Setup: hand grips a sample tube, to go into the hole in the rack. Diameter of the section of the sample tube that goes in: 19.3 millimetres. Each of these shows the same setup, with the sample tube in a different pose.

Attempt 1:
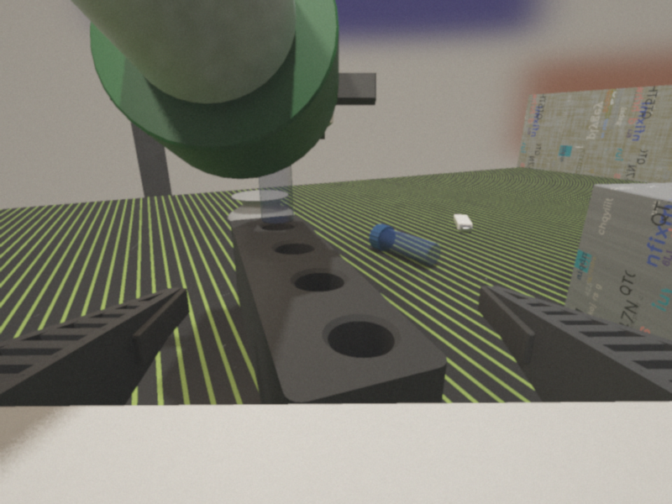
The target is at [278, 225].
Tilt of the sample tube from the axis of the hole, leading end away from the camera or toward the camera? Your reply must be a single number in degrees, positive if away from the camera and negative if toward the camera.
+0.1

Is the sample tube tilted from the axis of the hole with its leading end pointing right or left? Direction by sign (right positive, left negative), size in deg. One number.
0.0

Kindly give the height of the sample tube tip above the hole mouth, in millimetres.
3 mm

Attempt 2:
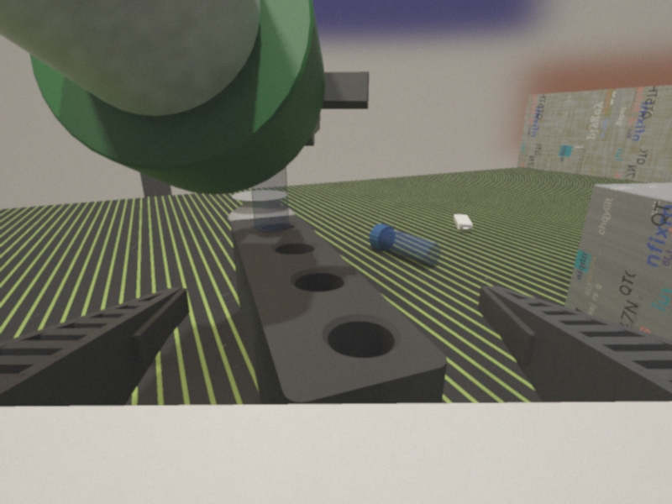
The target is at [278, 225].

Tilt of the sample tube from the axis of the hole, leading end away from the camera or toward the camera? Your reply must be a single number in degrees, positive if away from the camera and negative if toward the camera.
+1.9

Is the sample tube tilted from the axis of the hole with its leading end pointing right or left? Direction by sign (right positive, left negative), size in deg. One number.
+0.3

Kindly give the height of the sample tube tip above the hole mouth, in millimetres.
3 mm
